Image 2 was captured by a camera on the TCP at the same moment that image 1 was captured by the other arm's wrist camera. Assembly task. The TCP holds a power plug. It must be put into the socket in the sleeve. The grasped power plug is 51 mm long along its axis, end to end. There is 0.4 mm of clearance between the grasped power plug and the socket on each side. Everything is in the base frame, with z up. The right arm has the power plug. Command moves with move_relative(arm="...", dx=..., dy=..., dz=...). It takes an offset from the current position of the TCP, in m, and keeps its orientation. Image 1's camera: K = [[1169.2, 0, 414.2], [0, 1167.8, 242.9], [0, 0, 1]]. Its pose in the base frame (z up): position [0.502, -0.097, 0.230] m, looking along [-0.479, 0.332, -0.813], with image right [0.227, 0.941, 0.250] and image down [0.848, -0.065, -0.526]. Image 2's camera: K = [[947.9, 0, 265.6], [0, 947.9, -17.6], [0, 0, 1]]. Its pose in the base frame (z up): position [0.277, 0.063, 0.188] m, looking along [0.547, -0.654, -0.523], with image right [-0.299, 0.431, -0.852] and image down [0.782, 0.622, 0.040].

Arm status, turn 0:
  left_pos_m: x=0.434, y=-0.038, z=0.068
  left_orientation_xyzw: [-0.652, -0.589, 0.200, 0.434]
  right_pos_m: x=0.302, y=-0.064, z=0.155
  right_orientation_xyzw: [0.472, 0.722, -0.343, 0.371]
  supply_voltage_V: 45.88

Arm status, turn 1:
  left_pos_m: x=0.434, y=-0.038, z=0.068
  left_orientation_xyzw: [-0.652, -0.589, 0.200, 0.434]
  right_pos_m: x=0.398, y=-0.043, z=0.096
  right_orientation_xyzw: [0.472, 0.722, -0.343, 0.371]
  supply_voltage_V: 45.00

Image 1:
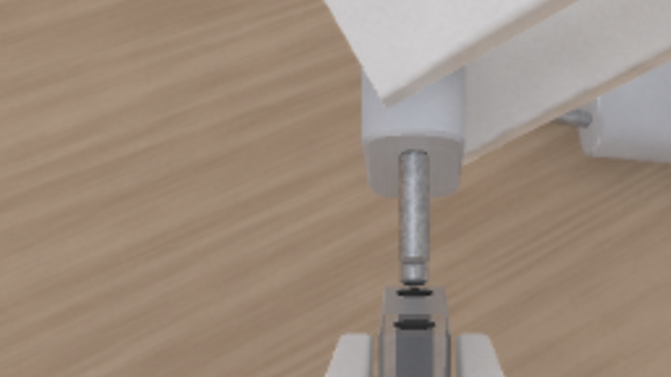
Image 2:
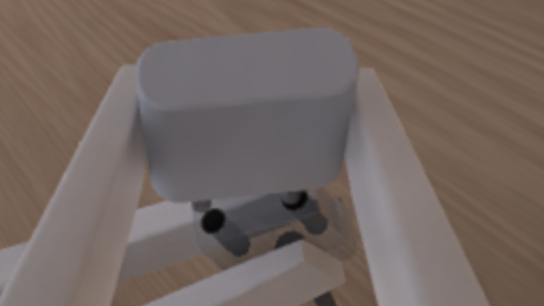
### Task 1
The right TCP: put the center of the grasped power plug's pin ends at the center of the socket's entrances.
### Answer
move_relative(arm="right", dx=0.004, dy=0.000, dz=-0.003)
